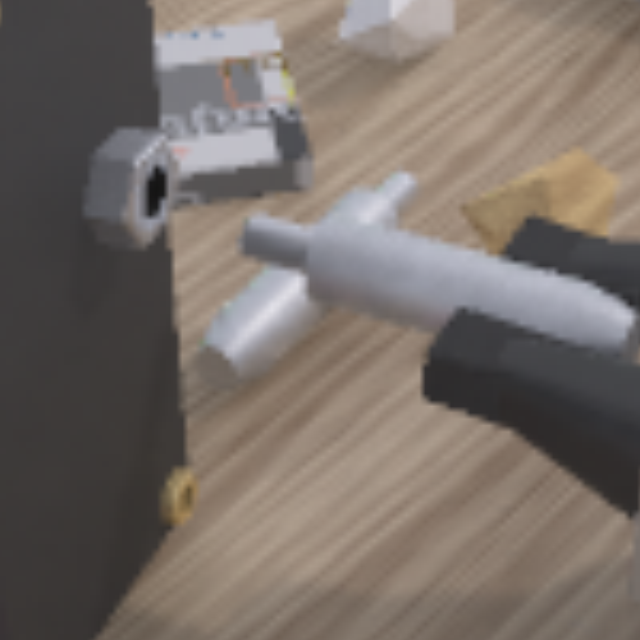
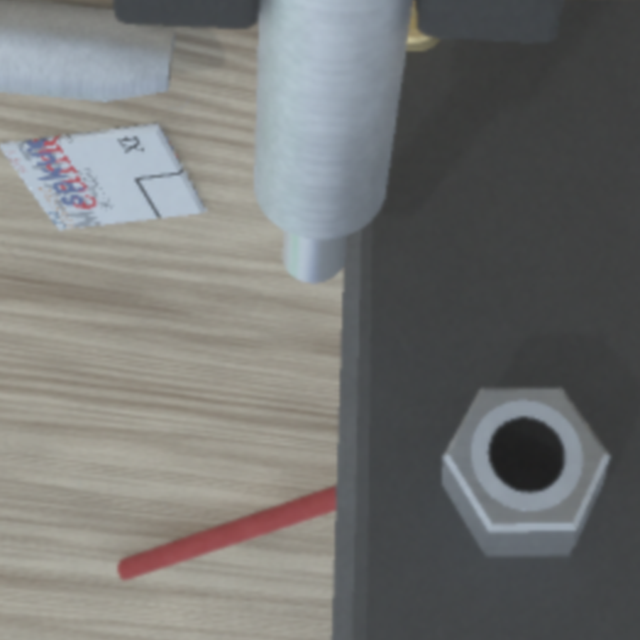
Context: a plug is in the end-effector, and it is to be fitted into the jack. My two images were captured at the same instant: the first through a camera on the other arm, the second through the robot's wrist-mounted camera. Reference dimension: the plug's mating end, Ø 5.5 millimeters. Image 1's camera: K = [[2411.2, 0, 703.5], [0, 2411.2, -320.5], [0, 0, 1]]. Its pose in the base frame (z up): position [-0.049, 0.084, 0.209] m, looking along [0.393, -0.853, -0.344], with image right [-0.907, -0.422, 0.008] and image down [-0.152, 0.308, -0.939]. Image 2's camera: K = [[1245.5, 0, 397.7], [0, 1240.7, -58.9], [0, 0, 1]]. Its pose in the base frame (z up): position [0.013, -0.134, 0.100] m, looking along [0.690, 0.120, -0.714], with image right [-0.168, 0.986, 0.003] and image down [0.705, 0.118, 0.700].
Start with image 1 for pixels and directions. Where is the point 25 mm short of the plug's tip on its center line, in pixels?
(427, 285)

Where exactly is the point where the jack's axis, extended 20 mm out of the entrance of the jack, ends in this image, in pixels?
(316, 217)

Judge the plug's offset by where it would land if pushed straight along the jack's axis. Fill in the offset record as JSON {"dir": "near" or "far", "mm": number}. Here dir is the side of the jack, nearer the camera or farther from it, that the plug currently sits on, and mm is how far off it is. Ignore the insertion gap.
{"dir": "far", "mm": 23.8}

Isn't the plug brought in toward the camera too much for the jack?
No

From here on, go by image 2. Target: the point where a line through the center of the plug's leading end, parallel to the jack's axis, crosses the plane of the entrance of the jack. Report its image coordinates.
(314, 274)

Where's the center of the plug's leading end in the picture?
(313, 261)

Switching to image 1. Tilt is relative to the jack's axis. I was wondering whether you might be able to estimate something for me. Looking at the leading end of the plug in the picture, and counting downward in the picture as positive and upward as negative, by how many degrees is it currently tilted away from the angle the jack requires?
-6°

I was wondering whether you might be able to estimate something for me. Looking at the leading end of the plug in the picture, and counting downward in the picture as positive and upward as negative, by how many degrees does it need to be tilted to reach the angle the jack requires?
+6°

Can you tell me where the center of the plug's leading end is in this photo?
(245, 233)

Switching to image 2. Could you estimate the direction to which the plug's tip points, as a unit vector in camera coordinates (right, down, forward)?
[-0.10, 0.75, 0.66]

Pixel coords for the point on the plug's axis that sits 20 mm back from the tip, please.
(326, 112)

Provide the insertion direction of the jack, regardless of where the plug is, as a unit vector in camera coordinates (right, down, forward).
[0.01, 0.71, 0.70]

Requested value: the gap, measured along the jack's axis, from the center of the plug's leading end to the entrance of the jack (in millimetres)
2.2 mm

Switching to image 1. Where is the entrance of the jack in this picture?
(154, 191)

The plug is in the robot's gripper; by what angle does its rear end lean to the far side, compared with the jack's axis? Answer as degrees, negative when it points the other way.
-3

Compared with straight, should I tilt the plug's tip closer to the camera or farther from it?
Closer to the camera.

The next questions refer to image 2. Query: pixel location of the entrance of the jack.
(526, 454)

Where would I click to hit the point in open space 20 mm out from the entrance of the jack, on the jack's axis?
(544, 330)

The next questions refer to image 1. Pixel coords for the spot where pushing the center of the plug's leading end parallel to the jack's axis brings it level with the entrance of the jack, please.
(229, 231)
